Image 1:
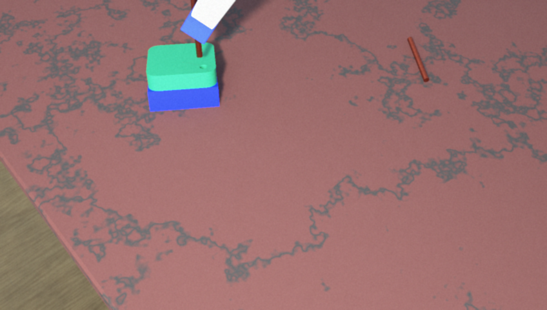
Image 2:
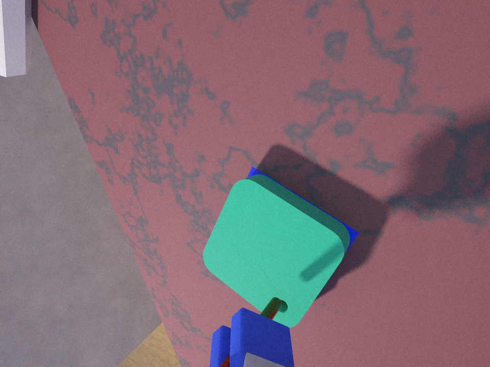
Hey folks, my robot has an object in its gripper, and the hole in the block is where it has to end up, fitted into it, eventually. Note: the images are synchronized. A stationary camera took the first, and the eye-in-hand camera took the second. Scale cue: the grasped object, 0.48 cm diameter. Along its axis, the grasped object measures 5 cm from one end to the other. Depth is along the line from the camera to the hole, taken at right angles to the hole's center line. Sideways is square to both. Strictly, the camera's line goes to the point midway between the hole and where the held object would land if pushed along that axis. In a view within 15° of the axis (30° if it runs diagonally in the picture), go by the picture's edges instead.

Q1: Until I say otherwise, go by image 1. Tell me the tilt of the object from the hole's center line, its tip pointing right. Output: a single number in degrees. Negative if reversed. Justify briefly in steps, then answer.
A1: Tip at (199, 56)
30 mm back along its center line: (195, 19)
If it were straight, that would be at (196, 19)
The difference has a component of 0.3 px left
At about 1.38 px/mm, that's 0.3 / 1.38 = 0.2 mm
Its back end leans asin(0.2 / 30) = 0° that way
Answer: 0
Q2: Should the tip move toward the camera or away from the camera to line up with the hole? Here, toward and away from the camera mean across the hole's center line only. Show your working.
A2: Image 1: tip at (199, 56), hole at (203, 66)
Image 2: tip at (276, 302), hole at (281, 306)
Let g be the gap along the axis, d the offset away from image 1's camera, and s the offset to the right in image 1
s ≈ -2.2 mm
In image 1 it looks 8.0 mm out along the axis: 0.88 g + 0.47 d = 8.0
In image 2 it looks 0.2 mm out along the axis: 0.62 g - 0.79 d - 0.03 s = 0.2
Solving: g = 6.5 mm, d = 4.9 mm
Answer: Toward
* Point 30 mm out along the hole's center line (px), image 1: (200, 30)
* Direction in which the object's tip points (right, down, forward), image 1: [0.01, 0.79, 0.62]
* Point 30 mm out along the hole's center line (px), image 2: (250, 352)
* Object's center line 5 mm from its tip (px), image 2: (271, 309)
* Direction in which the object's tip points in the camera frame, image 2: [0.47, -0.20, 0.86]
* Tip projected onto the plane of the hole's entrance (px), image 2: (282, 294)
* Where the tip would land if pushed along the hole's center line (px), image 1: (200, 63)
